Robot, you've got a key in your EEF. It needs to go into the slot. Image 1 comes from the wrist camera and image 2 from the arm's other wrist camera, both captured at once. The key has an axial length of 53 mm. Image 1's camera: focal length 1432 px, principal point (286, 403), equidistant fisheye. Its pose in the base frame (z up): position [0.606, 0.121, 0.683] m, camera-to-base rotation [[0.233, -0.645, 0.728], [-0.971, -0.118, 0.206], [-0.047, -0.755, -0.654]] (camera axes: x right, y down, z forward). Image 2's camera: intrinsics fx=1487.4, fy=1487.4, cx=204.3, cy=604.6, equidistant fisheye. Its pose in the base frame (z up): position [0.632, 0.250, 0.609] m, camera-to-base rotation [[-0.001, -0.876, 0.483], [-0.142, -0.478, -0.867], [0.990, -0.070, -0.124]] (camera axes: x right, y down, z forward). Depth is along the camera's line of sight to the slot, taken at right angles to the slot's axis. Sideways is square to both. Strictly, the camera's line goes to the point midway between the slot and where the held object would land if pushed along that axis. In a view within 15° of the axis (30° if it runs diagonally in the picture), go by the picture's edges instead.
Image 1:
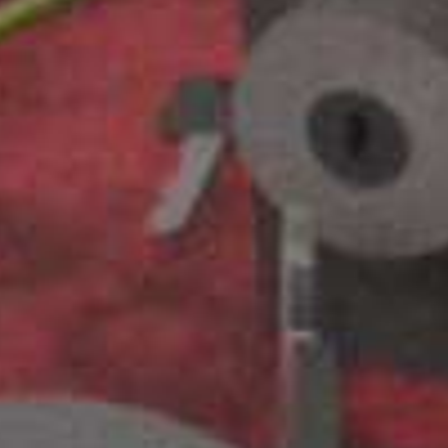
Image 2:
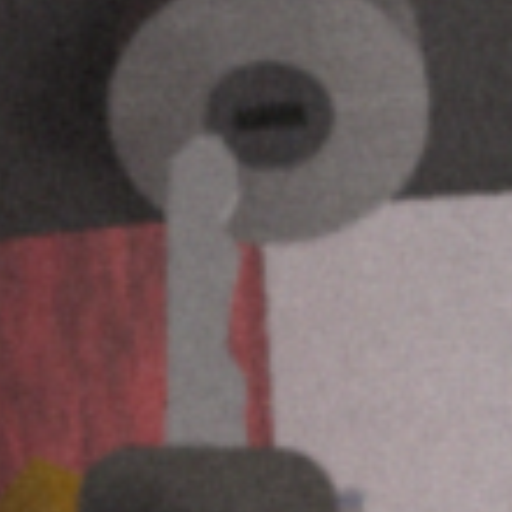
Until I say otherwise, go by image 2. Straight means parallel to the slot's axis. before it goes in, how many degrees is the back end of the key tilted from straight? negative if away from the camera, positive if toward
-25.2°

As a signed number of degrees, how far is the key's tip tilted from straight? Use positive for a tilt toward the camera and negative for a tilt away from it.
+25.2°

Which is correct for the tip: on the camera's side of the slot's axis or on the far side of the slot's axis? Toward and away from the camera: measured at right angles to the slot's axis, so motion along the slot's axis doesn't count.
camera's side

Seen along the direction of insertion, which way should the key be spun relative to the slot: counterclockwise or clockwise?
It should be spun counterclockwise.

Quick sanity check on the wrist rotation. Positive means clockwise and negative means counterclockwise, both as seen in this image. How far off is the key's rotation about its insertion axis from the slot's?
10.2°

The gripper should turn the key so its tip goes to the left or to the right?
So the tip goes to the right.

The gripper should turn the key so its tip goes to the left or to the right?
So the tip goes to the right.

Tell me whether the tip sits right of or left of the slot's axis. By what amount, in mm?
5.9 mm left

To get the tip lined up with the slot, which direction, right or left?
right
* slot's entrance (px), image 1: (357, 139)
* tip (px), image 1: (297, 216)
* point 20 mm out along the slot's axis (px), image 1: (281, 231)
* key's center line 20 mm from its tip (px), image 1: (298, 332)
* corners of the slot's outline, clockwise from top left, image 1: (345, 109), (368, 114), (369, 169), (346, 164)
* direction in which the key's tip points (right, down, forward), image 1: [0.00, -0.68, 0.73]
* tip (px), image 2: (206, 142)
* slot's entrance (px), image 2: (269, 116)
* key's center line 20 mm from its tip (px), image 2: (206, 333)
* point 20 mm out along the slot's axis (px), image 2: (270, 230)
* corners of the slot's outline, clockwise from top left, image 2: (231, 108), (304, 101), (307, 125), (234, 132)
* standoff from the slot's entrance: 9.4 mm
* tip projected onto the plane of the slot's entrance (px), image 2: (209, 92)
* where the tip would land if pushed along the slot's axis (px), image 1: (331, 175)
